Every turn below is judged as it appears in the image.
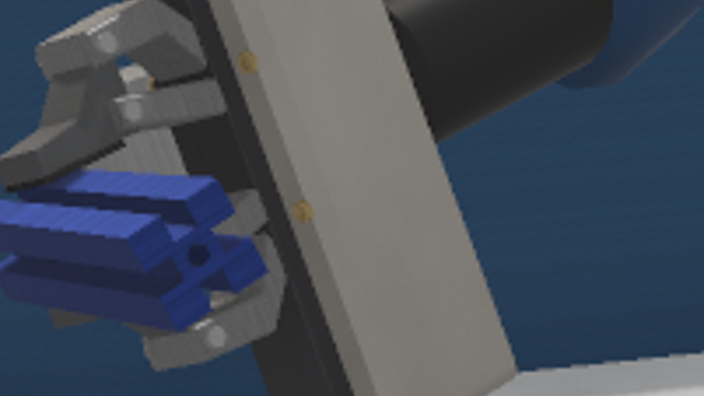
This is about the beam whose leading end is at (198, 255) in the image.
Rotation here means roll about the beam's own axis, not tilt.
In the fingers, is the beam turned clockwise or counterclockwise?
Counterclockwise
